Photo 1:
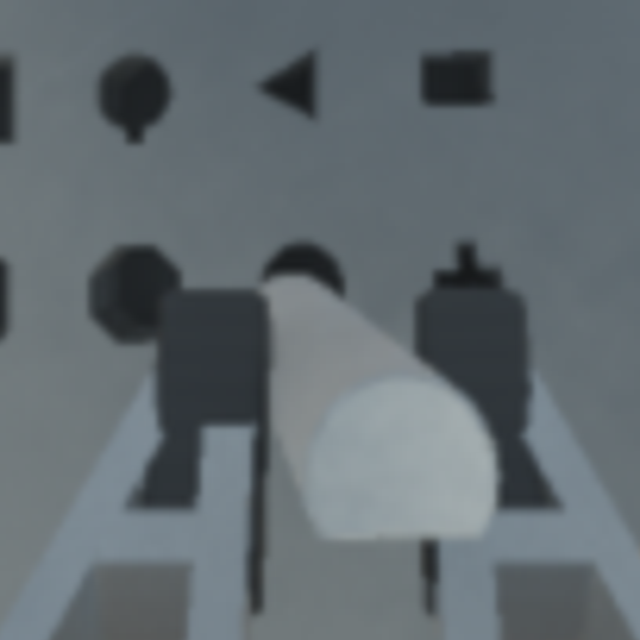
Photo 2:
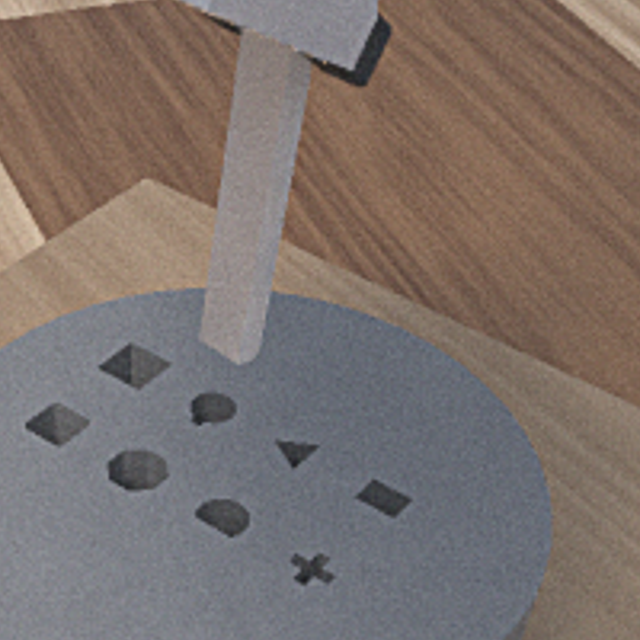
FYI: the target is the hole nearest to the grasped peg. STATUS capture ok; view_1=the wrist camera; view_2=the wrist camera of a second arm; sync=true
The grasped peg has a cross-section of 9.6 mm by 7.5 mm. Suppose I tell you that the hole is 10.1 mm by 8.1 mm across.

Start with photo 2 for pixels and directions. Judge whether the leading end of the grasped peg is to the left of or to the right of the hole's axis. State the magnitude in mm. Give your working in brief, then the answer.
Tip at (229, 345), hole at (222, 518)
Gap along the axis ≈ 38.8 mm
Pushed straight in, it lands at (218, 521)
Its miss has a component of 4.2 px left
Scale that way ≈ 5.54 px/mm
Offset = 4.2 / 5.54 = 0.8 mm
Answer: Left, 0.8 mm
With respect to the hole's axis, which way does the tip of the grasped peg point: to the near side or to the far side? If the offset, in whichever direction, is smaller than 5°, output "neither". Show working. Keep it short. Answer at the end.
If it were straight, the grasped peg would be seen about 53° from end-on
It's seen about 50° from end-on
Its tail end leans 53 - 50 = 3° to the near side, so its tip points to the far side
Answer: neither
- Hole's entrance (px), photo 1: (302, 286)
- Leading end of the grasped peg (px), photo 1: (292, 327)
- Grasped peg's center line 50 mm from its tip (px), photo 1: (337, 389)
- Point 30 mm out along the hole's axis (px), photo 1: (294, 306)
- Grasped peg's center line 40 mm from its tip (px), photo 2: (267, 111)
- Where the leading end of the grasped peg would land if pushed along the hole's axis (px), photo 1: (302, 298)
